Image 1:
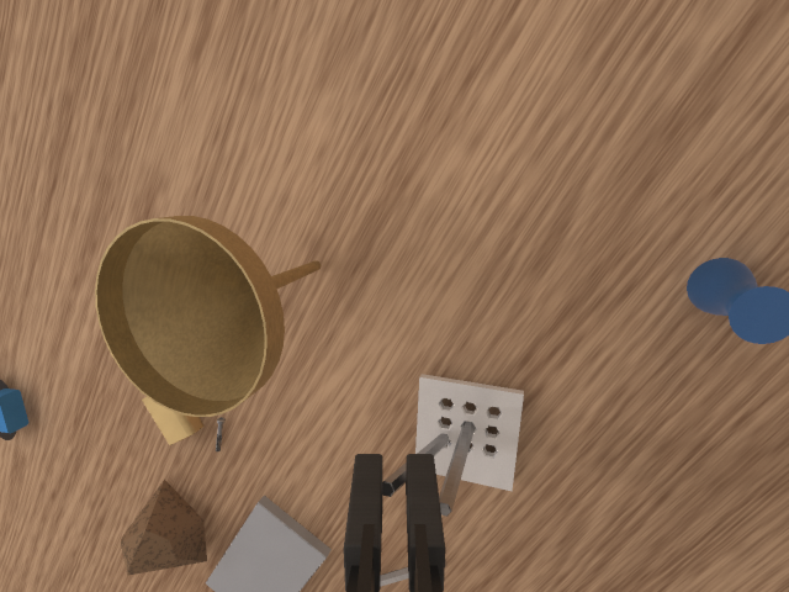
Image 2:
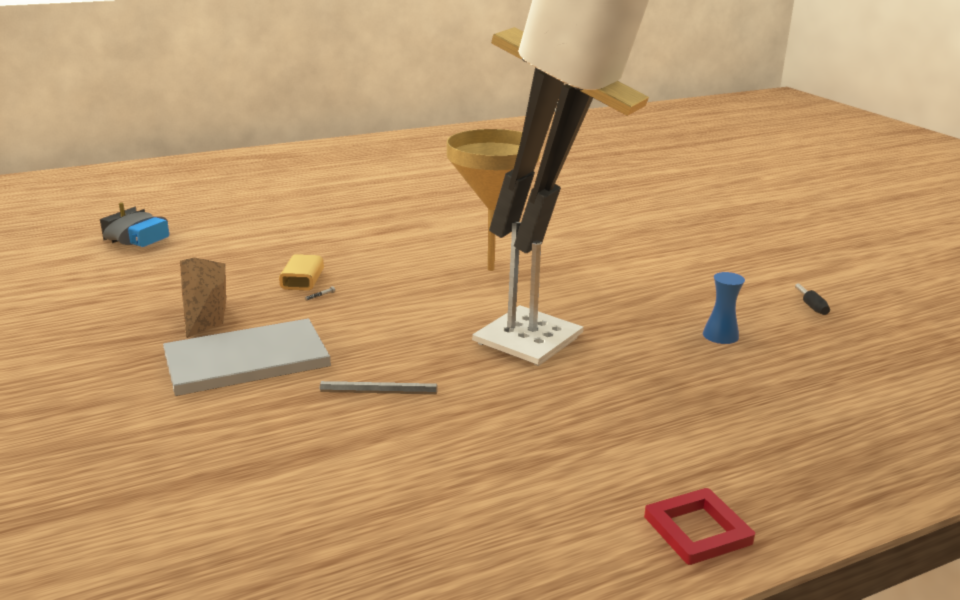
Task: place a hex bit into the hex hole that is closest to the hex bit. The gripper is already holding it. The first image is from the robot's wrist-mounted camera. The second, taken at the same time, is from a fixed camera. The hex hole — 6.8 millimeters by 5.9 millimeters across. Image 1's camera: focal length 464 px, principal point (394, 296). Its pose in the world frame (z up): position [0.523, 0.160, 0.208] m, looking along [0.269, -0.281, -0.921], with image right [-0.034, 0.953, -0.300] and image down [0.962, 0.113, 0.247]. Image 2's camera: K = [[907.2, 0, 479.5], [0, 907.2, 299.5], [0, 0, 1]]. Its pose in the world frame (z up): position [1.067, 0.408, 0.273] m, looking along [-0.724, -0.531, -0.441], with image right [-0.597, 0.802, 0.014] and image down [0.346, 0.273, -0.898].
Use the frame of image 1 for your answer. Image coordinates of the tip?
(444, 438)
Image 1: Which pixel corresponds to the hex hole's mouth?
(443, 441)
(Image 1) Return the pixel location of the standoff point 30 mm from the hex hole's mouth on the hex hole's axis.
(429, 479)
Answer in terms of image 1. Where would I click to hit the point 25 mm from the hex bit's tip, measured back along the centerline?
(426, 454)
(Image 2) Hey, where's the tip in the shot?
(511, 327)
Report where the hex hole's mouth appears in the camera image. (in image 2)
(508, 329)
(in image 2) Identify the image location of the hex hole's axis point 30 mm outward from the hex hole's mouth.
(510, 286)
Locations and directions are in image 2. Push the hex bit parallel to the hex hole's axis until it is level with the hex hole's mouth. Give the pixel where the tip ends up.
(511, 328)
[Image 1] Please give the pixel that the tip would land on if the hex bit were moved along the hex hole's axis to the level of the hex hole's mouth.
(444, 438)
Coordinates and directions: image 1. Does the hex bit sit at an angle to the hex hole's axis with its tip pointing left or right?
Right
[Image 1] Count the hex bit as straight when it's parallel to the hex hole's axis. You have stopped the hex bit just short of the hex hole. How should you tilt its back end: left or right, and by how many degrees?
Right, 11°
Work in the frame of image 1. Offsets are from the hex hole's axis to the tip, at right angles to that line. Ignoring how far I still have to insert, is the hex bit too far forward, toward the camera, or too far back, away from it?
It's too far forward.
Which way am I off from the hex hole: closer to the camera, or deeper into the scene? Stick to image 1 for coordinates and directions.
Closer to the camera.
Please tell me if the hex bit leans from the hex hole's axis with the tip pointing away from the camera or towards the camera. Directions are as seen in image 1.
Away
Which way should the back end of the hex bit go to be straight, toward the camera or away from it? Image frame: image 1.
Away from the camera, by 11°.
